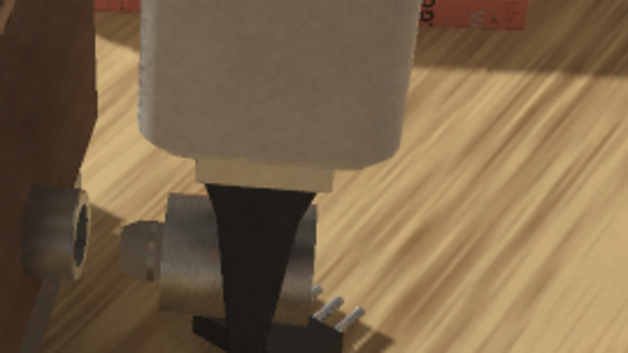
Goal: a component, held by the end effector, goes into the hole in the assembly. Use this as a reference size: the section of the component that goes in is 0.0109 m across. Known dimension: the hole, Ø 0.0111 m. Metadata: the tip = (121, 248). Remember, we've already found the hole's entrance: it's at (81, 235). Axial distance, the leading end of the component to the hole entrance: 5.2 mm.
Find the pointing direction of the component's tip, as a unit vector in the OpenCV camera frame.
[-0.99, -0.08, 0.13]

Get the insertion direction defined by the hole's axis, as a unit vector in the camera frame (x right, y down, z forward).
[-0.97, -0.10, 0.21]

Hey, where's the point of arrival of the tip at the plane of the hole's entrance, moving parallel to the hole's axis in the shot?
(92, 245)

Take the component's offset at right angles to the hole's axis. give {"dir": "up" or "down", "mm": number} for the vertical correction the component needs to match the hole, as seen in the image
{"dir": "up", "mm": 2}

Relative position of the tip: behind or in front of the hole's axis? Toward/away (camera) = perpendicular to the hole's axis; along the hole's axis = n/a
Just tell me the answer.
behind

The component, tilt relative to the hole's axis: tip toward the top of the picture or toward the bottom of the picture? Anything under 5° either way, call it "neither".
neither

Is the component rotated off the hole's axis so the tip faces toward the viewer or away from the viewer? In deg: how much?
4.7° toward

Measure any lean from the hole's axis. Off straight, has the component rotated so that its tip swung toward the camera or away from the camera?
Toward the camera
